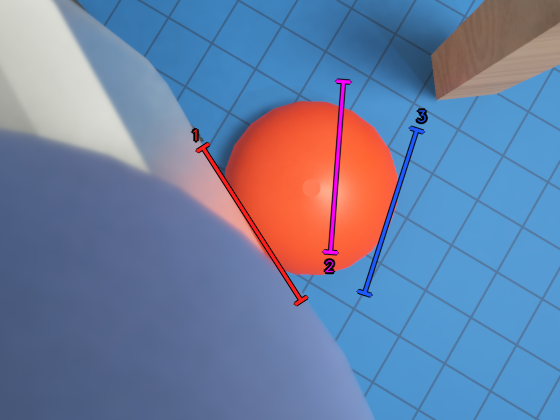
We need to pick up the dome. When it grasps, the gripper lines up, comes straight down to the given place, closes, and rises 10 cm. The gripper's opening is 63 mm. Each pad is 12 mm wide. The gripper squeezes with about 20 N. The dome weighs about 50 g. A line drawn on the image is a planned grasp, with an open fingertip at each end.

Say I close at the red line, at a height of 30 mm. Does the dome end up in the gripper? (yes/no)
no
